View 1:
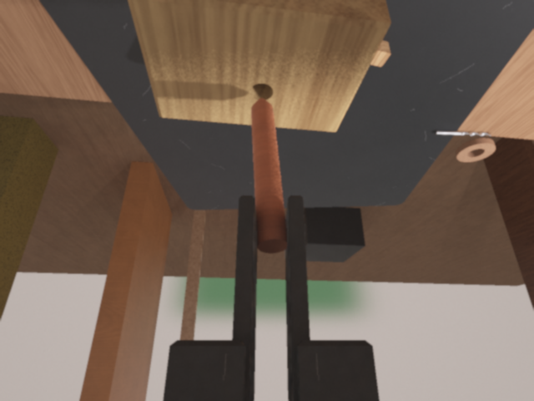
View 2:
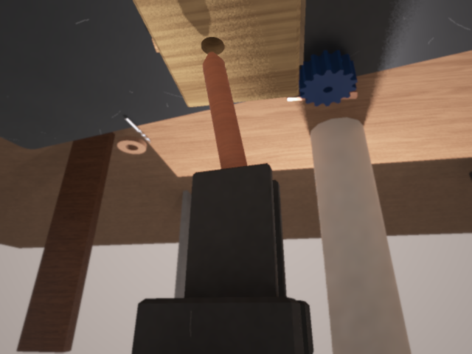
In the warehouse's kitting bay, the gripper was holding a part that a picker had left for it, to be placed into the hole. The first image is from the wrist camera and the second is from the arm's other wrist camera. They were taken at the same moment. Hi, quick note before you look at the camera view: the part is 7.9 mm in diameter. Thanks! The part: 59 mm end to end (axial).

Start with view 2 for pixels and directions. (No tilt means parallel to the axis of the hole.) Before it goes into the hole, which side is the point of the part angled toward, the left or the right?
It's angled toward the left.
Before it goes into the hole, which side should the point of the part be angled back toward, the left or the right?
It should be angled back toward the right.
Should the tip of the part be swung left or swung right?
It should be swung right.
